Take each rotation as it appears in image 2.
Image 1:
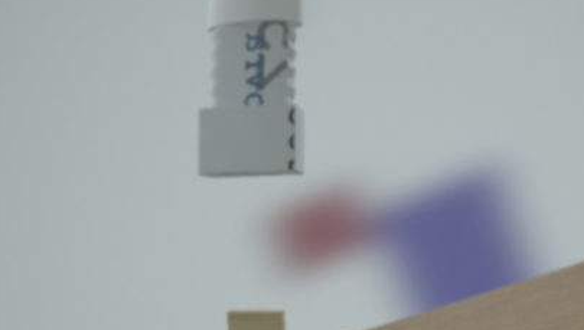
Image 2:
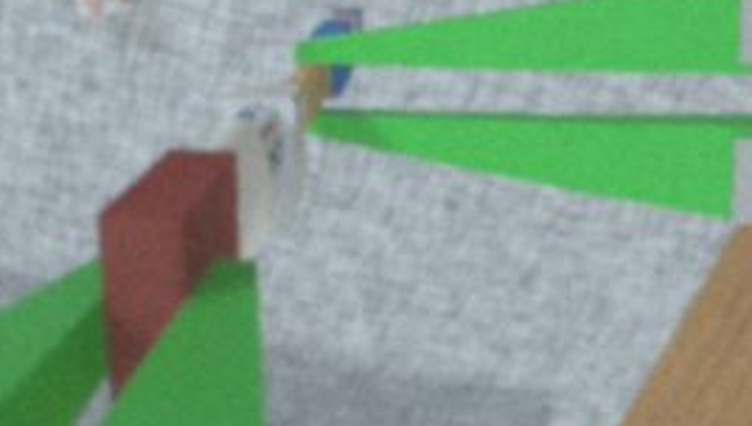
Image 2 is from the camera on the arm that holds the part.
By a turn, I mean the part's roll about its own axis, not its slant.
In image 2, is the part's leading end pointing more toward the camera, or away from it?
Away
